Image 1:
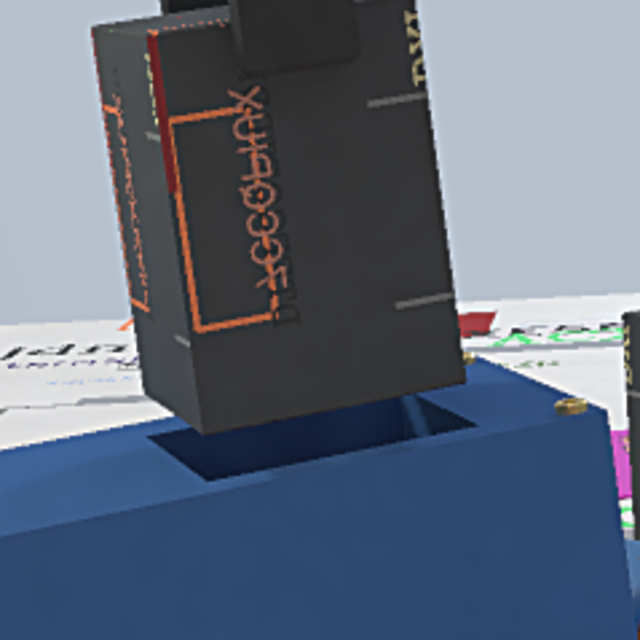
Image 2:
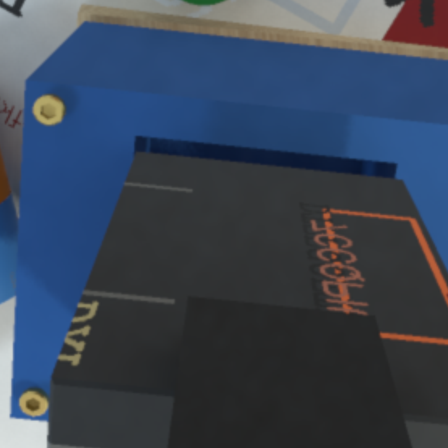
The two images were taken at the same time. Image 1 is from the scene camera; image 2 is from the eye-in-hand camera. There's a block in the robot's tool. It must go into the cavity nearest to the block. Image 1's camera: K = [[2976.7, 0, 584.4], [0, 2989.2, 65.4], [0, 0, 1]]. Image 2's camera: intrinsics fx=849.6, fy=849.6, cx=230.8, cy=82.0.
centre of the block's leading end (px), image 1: (301,390)
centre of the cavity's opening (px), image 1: (308,431)
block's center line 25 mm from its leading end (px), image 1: (283,266)
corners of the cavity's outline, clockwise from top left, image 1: (145,436), (398,385), (480,425), (207,482)
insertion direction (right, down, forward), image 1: [0.13, 0.99, 0.09]
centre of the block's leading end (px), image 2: (254,285)
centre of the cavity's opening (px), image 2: (251,268)
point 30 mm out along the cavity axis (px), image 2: (252,345)
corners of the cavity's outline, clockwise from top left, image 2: (135,135), (397,163), (359,392), (116,367)
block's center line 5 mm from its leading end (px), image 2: (255,297)
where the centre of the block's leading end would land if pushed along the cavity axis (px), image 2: (254,265)
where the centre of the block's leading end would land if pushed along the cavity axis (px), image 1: (307,432)
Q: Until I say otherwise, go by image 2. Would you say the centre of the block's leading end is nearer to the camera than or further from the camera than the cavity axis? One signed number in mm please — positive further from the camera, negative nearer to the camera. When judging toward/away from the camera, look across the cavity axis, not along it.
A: -1
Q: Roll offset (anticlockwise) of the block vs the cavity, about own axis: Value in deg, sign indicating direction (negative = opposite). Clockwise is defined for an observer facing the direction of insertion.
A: 0.0
